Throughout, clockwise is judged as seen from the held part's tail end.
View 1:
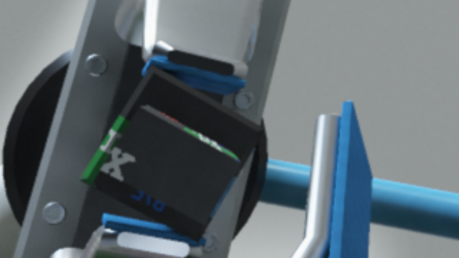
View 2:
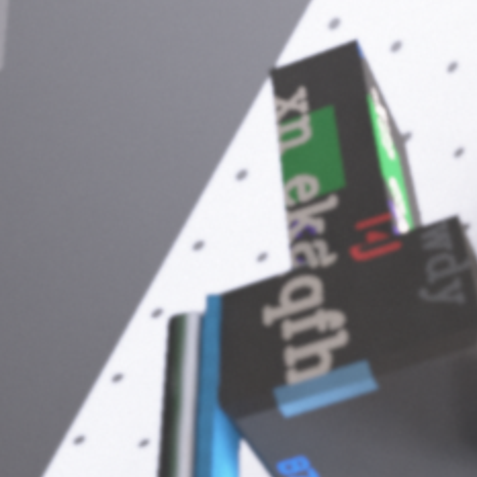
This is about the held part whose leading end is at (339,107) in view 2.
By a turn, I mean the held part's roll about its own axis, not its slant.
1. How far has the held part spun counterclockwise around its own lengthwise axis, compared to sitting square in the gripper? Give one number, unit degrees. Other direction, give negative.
17
